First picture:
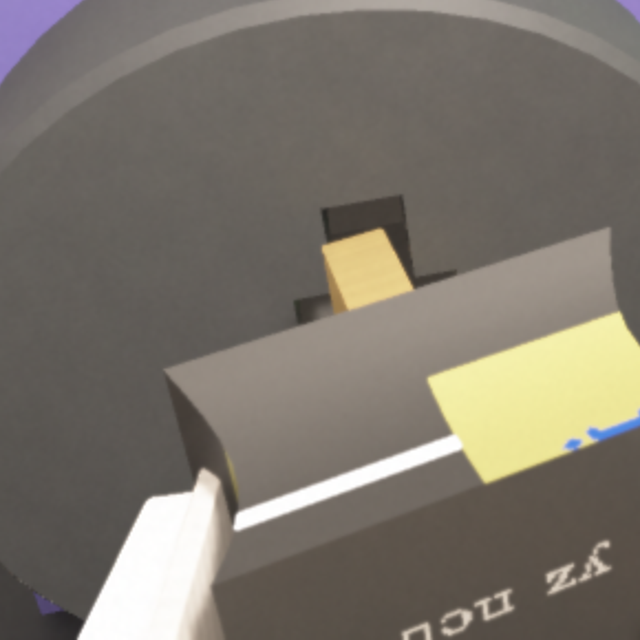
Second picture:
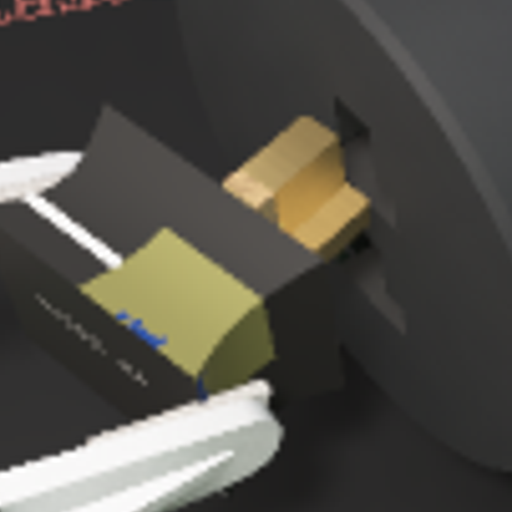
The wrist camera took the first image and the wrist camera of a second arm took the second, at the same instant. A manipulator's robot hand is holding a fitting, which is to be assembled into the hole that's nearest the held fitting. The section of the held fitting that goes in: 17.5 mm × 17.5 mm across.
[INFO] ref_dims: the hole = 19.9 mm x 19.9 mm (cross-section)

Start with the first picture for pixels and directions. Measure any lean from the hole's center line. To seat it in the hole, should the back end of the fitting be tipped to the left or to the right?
left

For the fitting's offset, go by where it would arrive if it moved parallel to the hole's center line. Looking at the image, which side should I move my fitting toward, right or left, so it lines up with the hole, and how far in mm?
Right, 1.8 mm
